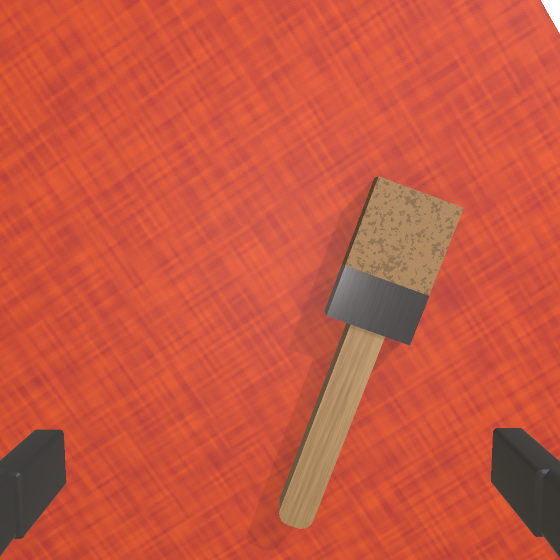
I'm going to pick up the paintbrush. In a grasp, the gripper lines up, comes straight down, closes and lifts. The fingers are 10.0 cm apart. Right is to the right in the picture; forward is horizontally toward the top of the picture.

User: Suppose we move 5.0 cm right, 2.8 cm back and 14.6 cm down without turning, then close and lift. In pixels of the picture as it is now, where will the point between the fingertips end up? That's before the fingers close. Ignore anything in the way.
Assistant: (378, 384)

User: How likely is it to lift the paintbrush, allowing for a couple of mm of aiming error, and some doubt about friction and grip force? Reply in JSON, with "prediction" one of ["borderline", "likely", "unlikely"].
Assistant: {"prediction": "likely"}

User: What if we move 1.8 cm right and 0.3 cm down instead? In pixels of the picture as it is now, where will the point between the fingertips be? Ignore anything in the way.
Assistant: (354, 450)

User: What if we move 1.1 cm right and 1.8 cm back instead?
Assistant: (326, 527)
